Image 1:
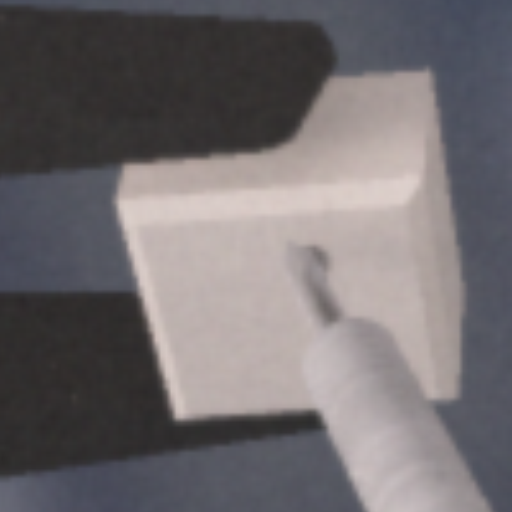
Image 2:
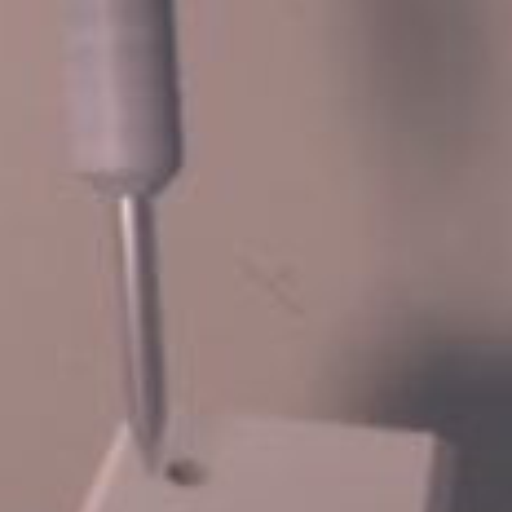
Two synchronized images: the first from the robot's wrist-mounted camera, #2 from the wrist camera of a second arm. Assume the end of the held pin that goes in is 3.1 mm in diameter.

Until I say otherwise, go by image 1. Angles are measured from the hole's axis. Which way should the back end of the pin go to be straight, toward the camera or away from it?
Away from the camera, by 14°.

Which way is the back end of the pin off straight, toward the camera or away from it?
Toward the camera, by 14°.

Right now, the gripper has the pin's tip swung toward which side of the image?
Left

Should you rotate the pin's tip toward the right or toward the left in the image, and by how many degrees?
Toward the right, 16°

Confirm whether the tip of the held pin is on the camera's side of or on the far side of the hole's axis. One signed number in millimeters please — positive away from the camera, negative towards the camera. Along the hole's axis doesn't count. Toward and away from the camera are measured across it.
-2
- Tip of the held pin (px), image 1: (288, 241)
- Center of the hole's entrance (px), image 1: (310, 262)
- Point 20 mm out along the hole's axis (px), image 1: (290, 408)
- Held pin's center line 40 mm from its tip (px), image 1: (407, 471)
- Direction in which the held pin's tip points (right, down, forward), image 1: [-0.32, -0.48, 0.82]
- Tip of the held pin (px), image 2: (150, 476)
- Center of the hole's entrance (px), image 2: (190, 472)
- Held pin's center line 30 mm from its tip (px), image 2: (122, 68)
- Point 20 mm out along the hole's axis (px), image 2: (193, 228)
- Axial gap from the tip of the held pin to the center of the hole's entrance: 0 mm
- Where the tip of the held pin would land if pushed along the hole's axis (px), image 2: (150, 479)
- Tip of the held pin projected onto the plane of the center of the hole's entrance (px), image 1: (288, 239)

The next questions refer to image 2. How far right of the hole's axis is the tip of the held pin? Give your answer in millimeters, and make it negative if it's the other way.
-3

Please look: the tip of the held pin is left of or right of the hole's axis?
Left
